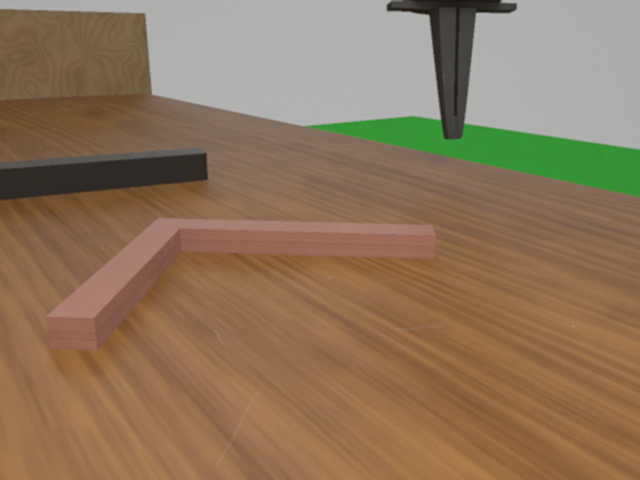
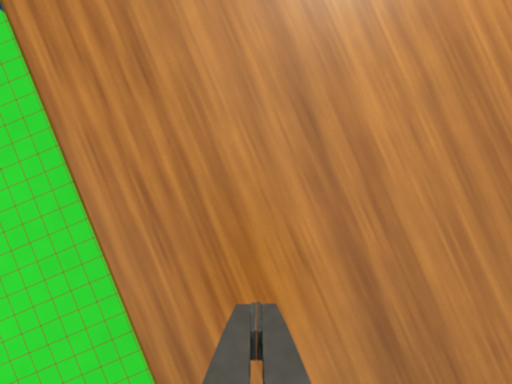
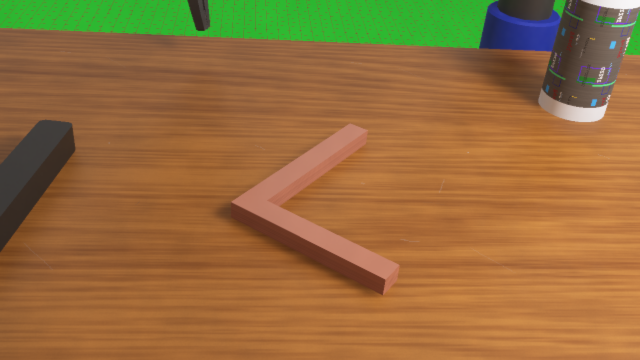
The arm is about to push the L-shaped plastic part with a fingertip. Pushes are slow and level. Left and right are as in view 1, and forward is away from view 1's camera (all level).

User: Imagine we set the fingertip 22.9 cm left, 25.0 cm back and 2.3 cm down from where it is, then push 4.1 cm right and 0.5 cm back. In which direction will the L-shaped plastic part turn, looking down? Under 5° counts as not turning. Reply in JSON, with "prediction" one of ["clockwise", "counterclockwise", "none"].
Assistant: {"prediction": "counterclockwise"}
